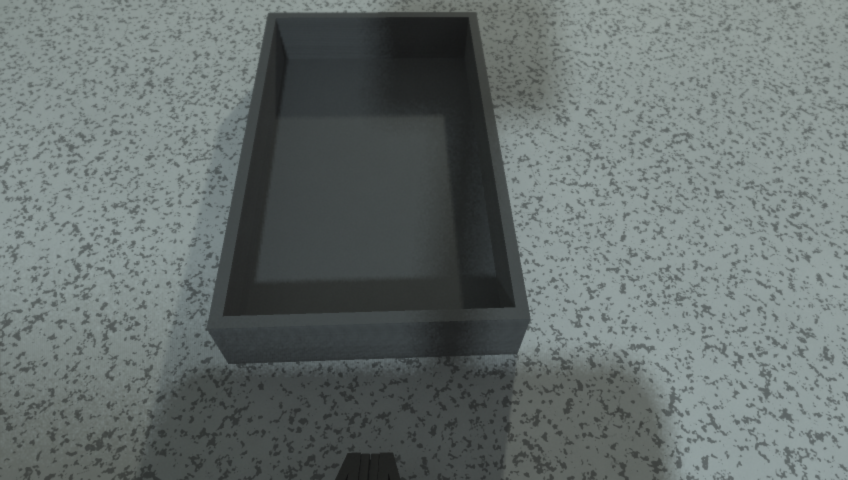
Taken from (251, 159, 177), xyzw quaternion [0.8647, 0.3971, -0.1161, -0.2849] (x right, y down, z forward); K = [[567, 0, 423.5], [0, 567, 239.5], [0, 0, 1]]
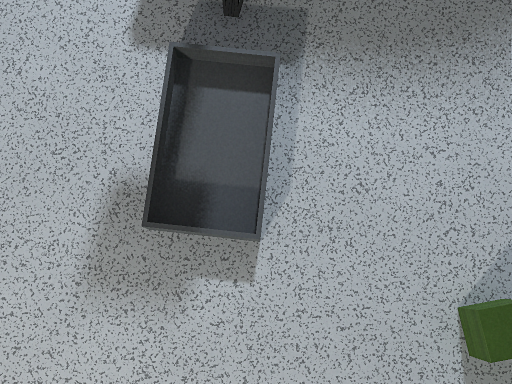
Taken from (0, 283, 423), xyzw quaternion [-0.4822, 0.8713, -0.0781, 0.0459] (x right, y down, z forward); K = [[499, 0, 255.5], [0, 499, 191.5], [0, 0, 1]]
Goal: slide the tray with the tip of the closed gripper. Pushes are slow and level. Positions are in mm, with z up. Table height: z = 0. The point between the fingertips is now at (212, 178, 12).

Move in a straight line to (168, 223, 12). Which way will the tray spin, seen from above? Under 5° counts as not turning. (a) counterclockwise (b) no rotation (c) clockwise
b
